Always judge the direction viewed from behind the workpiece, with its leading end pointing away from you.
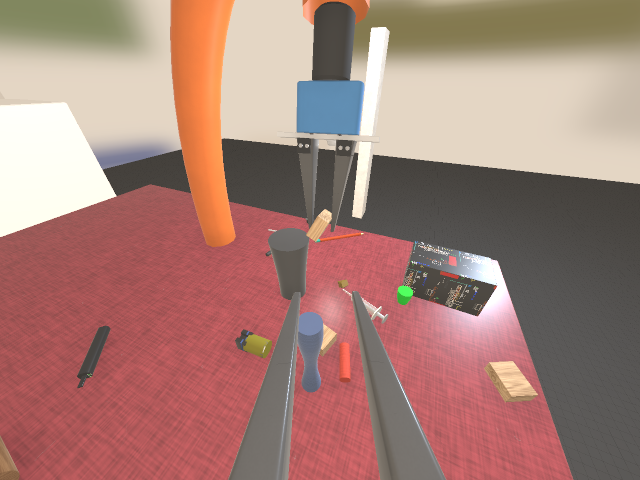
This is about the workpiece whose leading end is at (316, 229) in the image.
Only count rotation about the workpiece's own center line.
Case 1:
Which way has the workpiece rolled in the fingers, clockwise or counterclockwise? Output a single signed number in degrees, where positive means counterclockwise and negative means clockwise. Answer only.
27
